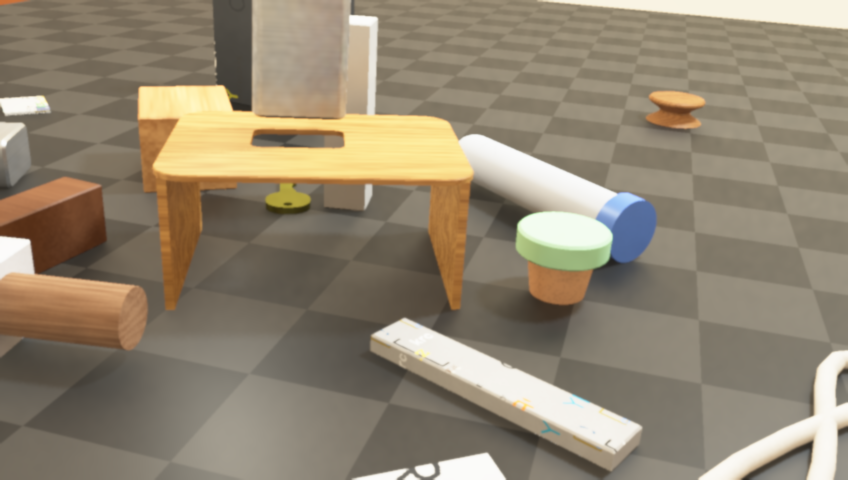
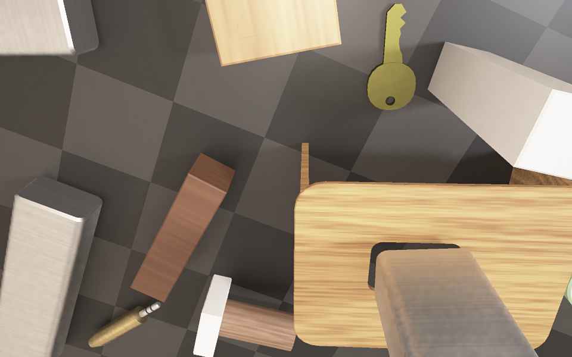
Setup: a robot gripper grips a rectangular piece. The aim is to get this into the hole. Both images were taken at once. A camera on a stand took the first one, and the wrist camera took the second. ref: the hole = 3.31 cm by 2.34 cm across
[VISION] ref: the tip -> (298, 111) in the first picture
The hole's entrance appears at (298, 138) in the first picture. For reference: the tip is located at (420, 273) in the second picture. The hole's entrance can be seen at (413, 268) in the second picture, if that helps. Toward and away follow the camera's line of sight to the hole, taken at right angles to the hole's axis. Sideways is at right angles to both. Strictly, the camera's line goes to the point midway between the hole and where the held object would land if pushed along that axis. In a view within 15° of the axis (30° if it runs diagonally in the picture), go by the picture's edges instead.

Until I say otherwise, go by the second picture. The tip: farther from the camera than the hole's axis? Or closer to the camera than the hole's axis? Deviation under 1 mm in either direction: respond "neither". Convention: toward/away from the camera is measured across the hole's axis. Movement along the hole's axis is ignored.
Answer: closer

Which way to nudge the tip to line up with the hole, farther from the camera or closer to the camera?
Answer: farther

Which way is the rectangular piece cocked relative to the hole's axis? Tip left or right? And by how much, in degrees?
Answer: left, 1°

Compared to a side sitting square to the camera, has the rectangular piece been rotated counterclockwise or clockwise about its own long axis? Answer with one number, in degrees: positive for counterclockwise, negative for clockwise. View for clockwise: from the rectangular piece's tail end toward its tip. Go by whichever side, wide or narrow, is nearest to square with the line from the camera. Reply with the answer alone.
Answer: -23

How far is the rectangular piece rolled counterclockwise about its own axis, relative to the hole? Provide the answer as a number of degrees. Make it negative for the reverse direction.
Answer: 3
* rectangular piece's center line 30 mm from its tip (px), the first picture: (300, 26)
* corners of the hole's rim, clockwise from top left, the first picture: (254, 128), (343, 130), (345, 149), (249, 147)
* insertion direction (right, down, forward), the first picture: [-0.06, 0.92, 0.39]
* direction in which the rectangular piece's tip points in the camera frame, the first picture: [-0.08, 0.92, 0.39]
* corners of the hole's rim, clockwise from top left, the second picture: (371, 241), (463, 243), (452, 293), (366, 291)
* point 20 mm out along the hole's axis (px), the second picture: (427, 306)
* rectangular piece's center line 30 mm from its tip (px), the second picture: (449, 340)
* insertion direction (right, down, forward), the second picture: [0.05, -0.43, 0.90]
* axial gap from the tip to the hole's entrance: 8.7 mm
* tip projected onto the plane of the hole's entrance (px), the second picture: (415, 258)
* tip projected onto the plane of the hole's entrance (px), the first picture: (298, 134)

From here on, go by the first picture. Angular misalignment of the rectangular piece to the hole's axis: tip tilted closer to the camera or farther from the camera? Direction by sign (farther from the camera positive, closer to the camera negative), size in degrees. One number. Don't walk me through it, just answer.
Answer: 0
